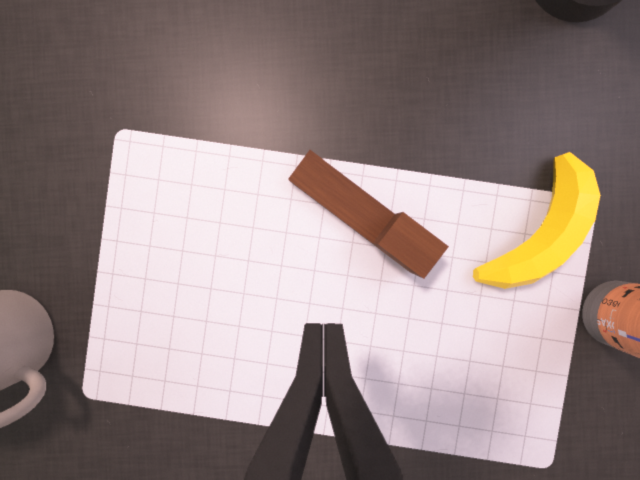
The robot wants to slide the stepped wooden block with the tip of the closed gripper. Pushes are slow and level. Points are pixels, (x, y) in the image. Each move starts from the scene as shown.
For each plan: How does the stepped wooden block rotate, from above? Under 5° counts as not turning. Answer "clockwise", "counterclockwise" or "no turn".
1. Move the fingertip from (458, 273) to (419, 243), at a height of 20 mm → no turn
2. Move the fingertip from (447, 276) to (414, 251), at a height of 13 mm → no turn
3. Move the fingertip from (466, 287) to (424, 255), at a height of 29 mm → no turn
